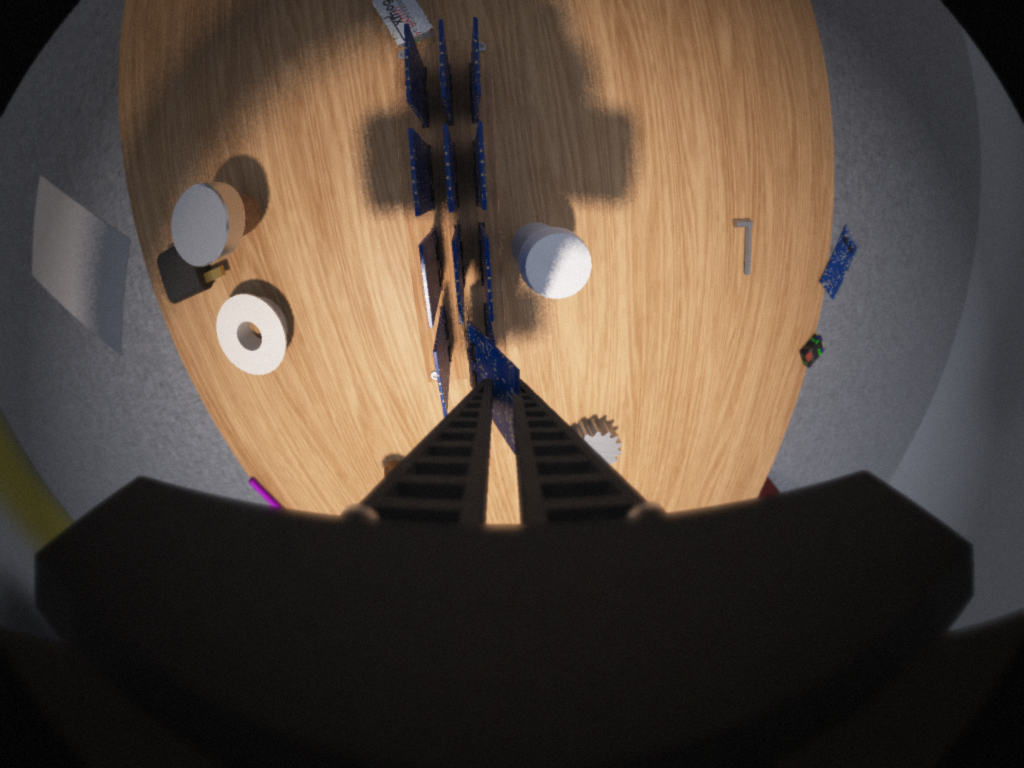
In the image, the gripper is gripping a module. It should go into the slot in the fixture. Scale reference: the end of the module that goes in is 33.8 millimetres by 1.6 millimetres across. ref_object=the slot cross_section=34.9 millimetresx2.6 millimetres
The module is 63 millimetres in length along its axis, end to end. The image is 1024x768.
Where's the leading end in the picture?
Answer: [469, 353]
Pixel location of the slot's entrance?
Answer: [467, 333]
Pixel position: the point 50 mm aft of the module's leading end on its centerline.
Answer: [504, 398]
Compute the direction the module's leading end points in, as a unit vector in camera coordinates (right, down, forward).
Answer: [-0.36, -0.40, 0.85]
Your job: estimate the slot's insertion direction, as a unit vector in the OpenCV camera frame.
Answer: [-0.12, -0.50, 0.86]
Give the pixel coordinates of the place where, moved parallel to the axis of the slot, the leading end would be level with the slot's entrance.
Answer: [468, 328]
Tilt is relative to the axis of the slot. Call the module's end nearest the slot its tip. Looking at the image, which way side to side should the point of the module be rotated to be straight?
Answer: Right
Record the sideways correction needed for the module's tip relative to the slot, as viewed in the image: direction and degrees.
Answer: Right, 14.0°
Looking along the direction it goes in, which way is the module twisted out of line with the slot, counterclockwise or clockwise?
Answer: It's twisted 3.6° clockwise out of line.
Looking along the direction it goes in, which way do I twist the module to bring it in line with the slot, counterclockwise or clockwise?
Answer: Twist it 3.6° counterclockwise.
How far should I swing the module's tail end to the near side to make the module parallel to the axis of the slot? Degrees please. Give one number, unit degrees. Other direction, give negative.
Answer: -5.3
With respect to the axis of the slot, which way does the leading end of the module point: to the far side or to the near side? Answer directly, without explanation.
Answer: Far side
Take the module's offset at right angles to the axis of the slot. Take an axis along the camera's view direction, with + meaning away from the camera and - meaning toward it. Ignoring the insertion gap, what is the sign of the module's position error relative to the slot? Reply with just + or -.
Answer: -
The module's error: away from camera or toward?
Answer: Toward the camera.
